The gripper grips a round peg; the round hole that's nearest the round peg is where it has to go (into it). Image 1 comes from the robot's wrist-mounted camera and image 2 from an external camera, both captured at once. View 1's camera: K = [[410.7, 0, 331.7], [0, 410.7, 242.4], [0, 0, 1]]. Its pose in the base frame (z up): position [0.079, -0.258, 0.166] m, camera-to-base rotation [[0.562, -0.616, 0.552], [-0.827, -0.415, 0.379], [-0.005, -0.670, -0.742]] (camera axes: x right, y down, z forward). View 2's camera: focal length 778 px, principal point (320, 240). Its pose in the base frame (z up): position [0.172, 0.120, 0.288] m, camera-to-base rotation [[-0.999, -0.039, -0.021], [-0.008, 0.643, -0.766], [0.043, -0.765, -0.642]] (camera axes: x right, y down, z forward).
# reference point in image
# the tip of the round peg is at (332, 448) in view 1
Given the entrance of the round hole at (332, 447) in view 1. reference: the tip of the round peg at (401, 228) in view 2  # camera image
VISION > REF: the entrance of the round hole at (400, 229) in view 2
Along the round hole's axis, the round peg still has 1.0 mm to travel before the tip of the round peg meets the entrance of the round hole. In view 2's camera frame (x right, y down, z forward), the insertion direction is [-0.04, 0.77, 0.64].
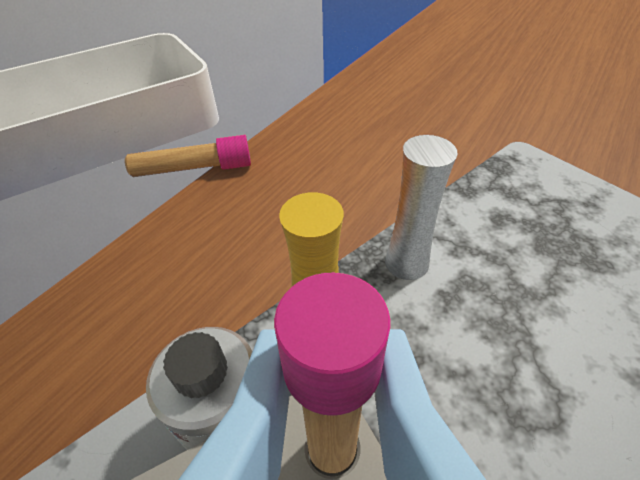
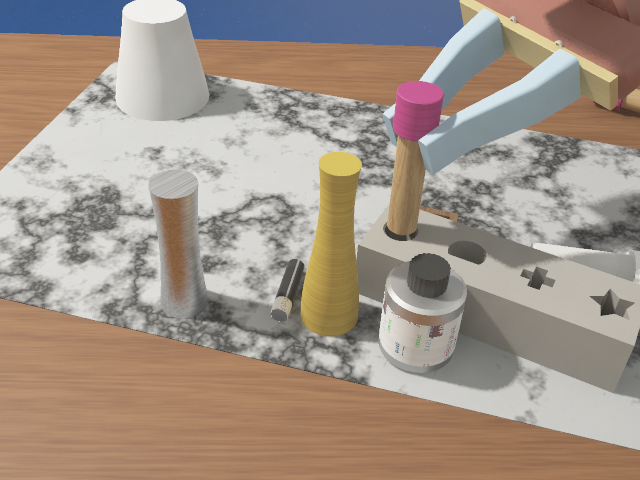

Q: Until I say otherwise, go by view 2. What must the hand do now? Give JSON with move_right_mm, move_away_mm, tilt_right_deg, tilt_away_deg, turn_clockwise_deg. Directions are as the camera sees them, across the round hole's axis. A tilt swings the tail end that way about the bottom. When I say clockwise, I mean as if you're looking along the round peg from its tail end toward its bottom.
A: {"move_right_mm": -0.4, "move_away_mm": -0.2, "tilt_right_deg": 0, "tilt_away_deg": 0, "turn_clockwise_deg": 0}
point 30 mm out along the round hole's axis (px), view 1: (332, 419)
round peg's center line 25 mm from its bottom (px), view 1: (332, 424)
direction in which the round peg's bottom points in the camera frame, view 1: [0.00, 0.67, 0.74]
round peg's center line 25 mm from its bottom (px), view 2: (406, 193)
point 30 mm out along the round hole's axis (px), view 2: (406, 188)
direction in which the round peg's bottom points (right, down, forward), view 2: [-0.04, 0.77, 0.64]
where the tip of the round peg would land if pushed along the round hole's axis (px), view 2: (401, 229)
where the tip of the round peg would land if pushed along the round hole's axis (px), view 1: (332, 448)

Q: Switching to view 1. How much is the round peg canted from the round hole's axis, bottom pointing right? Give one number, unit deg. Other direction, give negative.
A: 0
